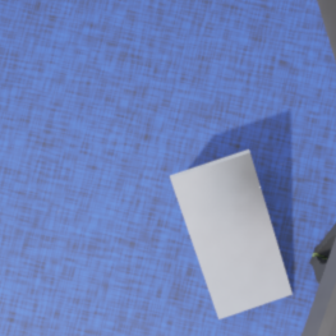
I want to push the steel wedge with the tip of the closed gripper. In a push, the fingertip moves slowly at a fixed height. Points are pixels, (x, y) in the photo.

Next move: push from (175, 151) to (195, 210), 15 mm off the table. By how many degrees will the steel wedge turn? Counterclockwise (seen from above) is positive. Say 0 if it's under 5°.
25
